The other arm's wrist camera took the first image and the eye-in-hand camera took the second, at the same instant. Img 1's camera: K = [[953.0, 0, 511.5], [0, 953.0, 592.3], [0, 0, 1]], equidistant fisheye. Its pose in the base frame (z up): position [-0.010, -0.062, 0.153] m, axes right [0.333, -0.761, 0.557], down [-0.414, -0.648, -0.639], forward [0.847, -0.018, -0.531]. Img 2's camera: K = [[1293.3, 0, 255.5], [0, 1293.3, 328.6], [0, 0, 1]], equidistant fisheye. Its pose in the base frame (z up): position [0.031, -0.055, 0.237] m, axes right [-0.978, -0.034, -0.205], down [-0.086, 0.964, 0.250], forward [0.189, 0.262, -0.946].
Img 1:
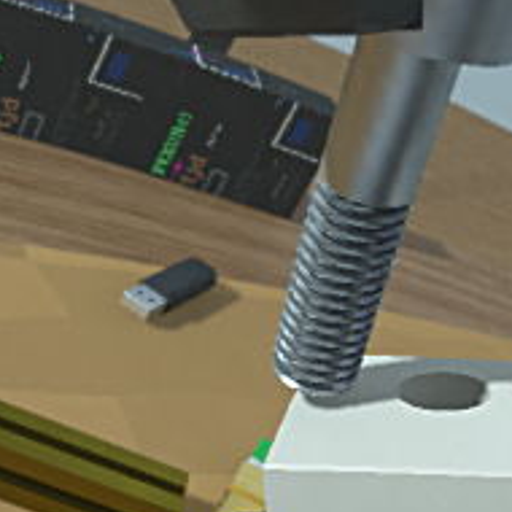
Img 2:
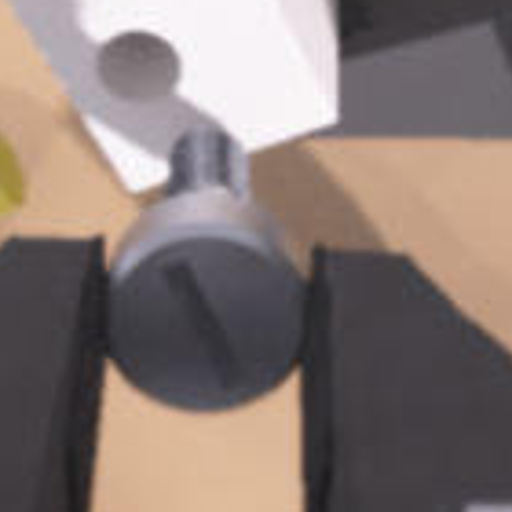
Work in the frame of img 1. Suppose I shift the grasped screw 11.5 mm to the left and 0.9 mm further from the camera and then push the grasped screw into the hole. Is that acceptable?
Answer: No. That move goes the wrong way. Tilt the grasped screw's rear end 15 degrees to the left and 15 degrees further from the camera, pivoting on its tip. Move the grasped screw 11.5 mm to the right and 0.9 mm further from the camera. Then guide it straight in.
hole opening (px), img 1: [443, 390]
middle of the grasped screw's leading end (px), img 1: [314, 369]
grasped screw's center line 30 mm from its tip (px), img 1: [408, 52]
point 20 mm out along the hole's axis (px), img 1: [450, 173]
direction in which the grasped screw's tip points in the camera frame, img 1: [-0.34, 0.62, 0.71]
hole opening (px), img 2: [139, 67]
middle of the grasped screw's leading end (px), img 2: [208, 162]
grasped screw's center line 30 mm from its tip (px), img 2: [206, 275]
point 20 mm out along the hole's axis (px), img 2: [110, 195]
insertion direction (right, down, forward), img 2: [0.05, -0.70, 0.71]
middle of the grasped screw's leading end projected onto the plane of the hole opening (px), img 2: [210, 146]
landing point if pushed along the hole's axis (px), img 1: [315, 397]
